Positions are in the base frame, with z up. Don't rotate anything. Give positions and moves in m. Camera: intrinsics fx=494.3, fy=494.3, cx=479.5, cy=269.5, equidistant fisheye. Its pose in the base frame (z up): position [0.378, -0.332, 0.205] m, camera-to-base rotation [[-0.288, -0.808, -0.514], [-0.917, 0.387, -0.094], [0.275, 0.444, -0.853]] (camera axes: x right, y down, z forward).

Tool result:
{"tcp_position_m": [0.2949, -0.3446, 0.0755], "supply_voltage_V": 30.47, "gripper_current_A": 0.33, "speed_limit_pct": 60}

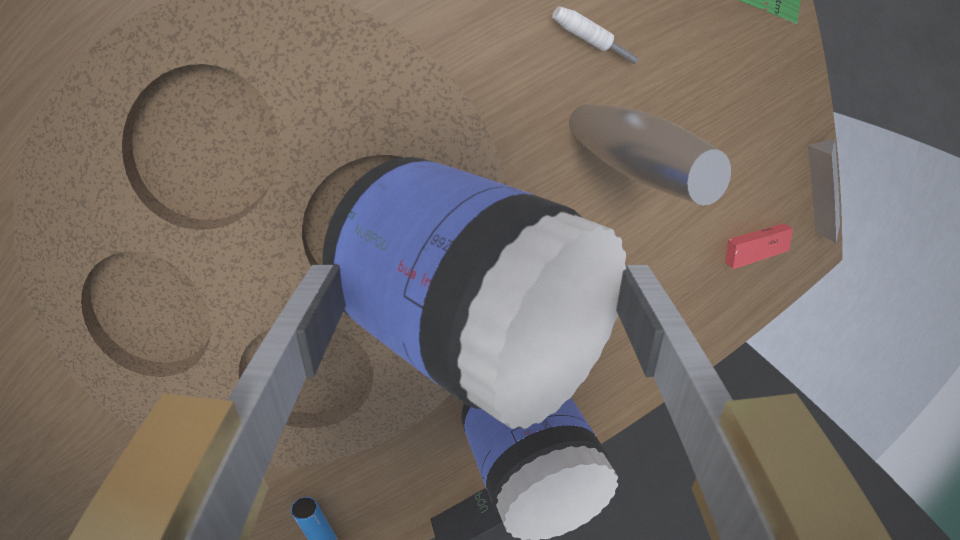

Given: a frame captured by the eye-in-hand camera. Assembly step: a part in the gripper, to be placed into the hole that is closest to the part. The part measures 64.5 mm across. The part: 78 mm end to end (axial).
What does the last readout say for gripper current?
0.33 A

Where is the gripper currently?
[0.2949, -0.3446, 0.0755]

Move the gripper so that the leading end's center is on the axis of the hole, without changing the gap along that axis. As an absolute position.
[0.2914, -0.3397, 0.0755]

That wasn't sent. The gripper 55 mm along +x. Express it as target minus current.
[0.0550, 0.0000, 0.0000]
